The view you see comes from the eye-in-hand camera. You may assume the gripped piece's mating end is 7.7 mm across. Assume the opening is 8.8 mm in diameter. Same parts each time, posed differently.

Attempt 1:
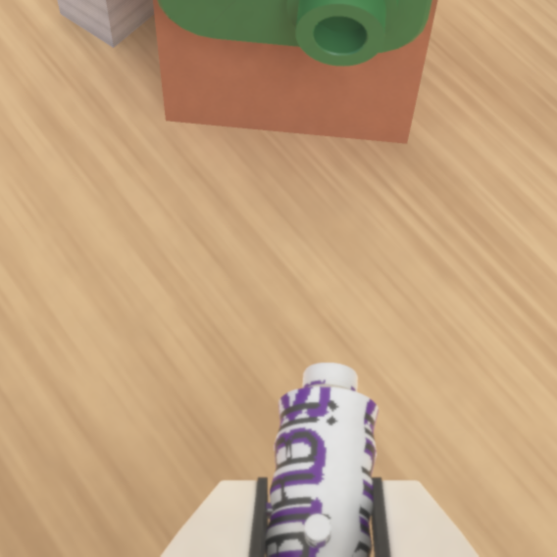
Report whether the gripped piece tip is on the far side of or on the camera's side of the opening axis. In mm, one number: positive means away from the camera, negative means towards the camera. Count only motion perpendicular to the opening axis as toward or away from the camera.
10.8

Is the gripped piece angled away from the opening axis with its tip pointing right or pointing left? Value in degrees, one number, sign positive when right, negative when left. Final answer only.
0

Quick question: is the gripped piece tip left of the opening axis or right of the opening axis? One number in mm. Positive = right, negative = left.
2.7
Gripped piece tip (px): (330, 373)
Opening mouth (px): (339, 36)
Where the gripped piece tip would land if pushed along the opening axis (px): (352, 81)

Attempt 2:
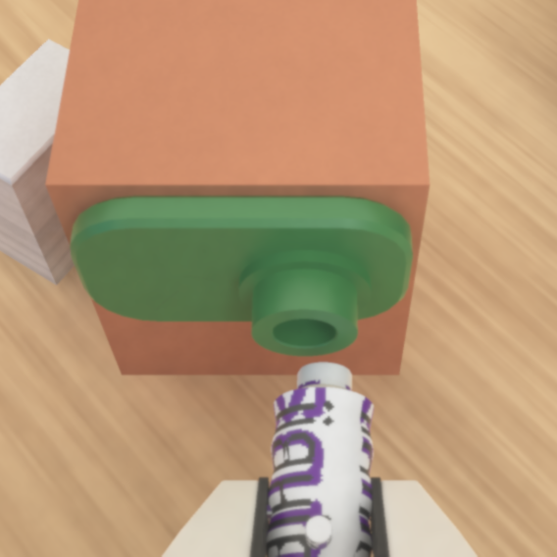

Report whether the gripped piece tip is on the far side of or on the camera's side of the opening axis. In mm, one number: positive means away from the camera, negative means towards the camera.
7.2

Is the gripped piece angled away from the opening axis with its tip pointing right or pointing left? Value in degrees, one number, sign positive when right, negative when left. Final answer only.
2

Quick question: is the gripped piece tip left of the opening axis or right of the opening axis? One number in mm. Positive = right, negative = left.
2.9
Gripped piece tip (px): (324, 373)
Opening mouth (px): (304, 333)
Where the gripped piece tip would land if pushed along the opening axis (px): (324, 356)

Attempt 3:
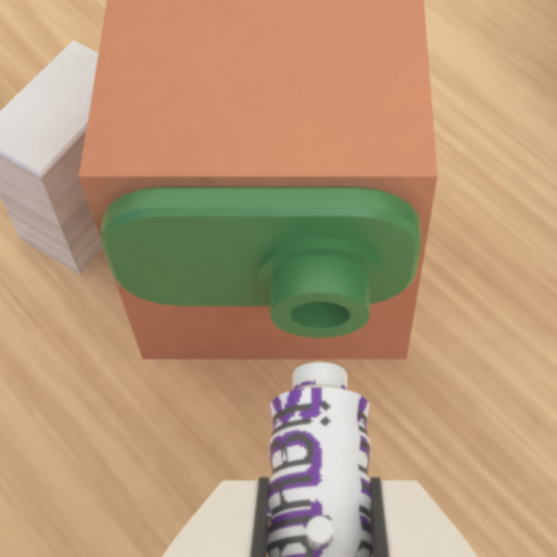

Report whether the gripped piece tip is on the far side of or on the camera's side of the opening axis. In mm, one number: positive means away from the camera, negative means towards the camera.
0.0

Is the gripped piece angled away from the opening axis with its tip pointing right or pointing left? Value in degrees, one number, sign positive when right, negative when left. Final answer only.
0

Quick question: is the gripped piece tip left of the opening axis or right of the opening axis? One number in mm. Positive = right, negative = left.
0.0
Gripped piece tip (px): (319, 373)
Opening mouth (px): (319, 316)
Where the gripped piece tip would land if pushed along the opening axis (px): (319, 316)

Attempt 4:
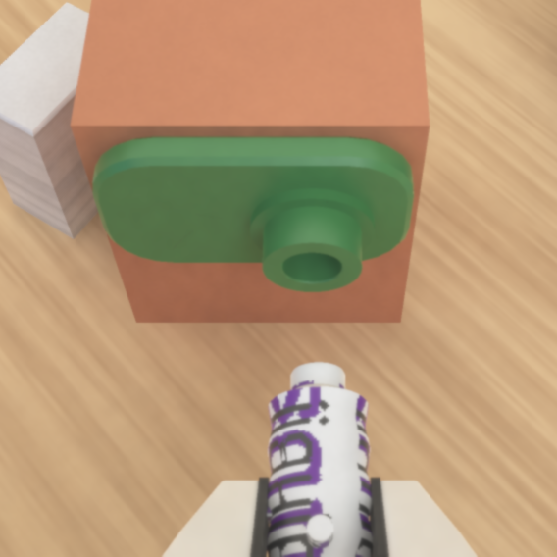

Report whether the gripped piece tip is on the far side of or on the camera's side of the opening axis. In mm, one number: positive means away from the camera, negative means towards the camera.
4.4

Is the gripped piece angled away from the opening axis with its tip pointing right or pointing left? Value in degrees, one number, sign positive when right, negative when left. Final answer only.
-1

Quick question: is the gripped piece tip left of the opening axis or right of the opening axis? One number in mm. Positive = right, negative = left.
0.9
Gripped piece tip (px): (317, 373)
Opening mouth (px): (312, 268)
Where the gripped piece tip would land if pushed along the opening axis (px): (317, 283)
